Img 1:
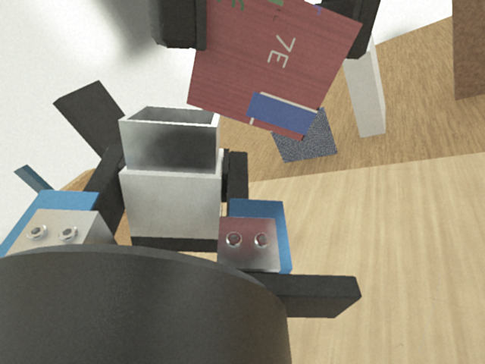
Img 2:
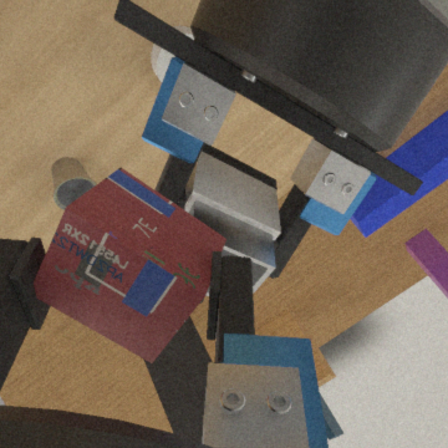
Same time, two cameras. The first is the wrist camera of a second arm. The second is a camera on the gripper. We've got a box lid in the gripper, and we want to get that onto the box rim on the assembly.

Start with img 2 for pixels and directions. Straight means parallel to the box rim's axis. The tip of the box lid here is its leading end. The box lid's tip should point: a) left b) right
a

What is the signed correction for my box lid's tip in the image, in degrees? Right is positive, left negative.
-10°

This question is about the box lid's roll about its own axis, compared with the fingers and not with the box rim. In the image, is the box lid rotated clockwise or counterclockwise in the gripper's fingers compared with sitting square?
clockwise

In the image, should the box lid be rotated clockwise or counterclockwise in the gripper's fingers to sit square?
counterclockwise

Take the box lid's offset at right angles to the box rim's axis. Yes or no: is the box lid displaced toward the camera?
Yes

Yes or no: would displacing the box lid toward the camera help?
No

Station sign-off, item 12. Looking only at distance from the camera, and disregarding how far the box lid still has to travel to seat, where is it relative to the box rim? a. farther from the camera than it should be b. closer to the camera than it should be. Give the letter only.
b

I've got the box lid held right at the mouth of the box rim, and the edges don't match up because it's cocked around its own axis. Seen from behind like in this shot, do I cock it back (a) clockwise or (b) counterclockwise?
b

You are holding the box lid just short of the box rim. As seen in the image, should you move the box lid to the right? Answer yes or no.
Yes

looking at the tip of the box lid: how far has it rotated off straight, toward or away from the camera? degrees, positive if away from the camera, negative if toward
+12°

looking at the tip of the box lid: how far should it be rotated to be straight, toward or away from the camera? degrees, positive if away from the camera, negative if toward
-12°

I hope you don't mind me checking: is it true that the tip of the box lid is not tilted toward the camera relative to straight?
Yes
